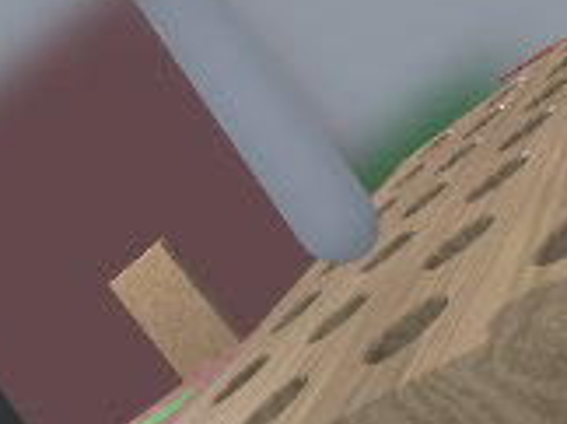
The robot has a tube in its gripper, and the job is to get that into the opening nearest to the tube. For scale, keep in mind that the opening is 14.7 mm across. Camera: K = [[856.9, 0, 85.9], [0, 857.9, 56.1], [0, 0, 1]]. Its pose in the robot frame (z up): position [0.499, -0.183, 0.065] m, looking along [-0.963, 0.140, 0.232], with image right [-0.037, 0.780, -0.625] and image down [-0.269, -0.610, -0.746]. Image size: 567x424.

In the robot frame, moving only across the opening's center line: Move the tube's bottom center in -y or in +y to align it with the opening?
-y
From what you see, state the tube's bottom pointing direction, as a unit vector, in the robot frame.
[0.01, -0.12, -0.99]
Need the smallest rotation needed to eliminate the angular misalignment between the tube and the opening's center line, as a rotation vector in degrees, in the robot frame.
[7, 0, 0]
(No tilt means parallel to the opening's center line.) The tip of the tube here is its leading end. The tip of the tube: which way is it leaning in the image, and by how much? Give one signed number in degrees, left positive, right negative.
6°
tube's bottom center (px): (361,257)
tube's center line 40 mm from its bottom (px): (200,28)
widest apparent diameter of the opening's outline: 104 px
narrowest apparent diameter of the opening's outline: 25 px
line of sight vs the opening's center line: 78°
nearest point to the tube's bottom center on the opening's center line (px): (349,263)
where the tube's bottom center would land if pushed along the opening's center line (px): (420,324)
